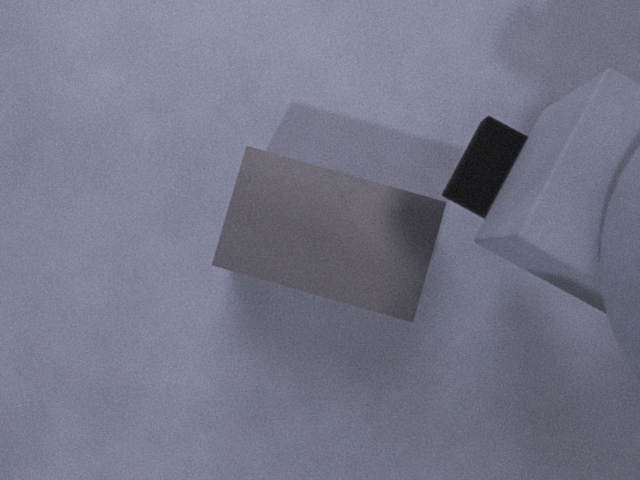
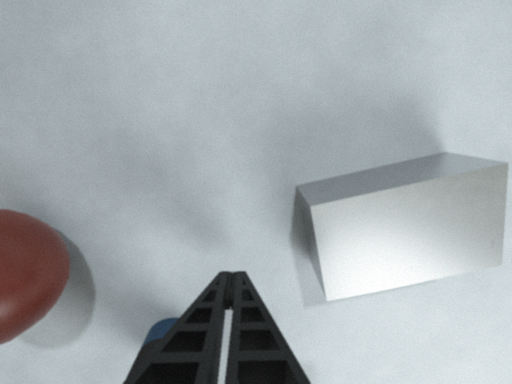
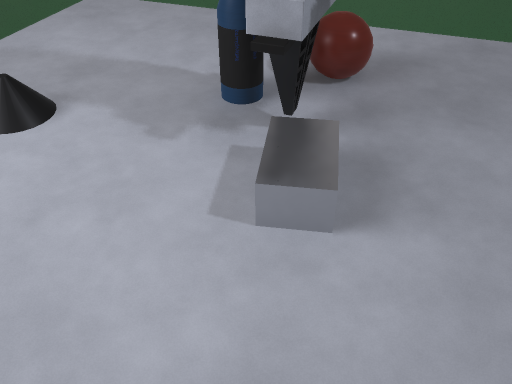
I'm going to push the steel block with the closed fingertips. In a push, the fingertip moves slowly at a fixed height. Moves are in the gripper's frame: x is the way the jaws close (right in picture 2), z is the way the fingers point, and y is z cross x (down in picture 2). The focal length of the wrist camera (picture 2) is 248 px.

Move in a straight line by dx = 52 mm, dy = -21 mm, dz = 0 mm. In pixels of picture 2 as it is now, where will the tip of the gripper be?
(333, 239)

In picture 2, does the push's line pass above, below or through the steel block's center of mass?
Through it

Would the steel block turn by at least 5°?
No.

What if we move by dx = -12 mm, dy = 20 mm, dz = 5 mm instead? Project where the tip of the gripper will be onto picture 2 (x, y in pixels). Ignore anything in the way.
(214, 300)

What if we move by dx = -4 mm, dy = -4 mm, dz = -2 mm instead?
(225, 271)
